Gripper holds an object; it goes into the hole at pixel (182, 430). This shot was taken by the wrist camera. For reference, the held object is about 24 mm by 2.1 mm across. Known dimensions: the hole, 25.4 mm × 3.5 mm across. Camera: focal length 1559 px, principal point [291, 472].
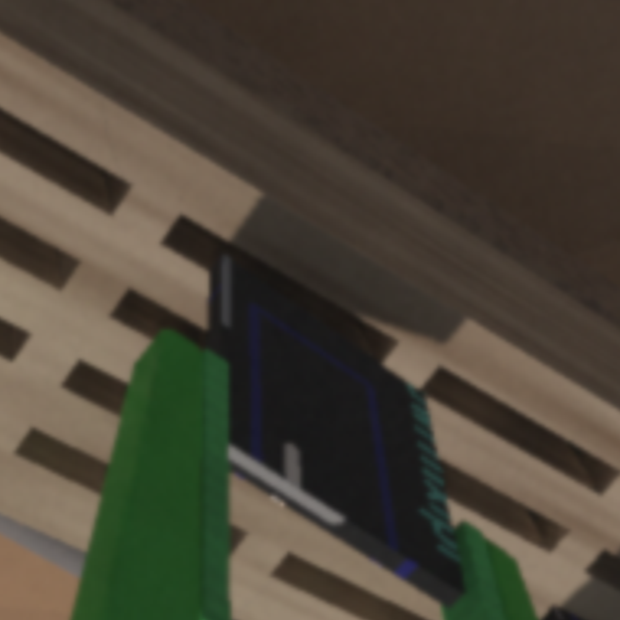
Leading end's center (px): [319, 332]
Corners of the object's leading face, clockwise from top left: [222, 252], [425, 392], [411, 408], [209, 269]
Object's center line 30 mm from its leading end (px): [337, 511]
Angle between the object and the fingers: 1°
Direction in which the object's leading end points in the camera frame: [-0.03, -0.53, 0.85]
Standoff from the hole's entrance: 1.8 mm
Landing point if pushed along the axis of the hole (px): [316, 323]
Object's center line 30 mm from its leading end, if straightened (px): [395, 515]
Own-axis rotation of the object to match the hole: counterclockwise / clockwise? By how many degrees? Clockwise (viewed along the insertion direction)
Counterclockwise, 2°
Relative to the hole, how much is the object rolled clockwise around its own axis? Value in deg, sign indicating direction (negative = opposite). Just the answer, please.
2
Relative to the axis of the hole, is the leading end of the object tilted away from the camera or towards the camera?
Away
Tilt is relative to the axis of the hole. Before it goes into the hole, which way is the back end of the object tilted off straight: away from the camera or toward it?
The back end is tilted 3° toward the camera.
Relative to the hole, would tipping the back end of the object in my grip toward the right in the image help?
Yes
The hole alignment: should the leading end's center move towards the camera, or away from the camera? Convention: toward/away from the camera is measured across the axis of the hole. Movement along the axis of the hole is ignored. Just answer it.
Away
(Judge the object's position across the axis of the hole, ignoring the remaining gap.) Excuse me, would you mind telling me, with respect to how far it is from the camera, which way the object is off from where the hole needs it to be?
Too near the camera
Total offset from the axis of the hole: 16.6 mm
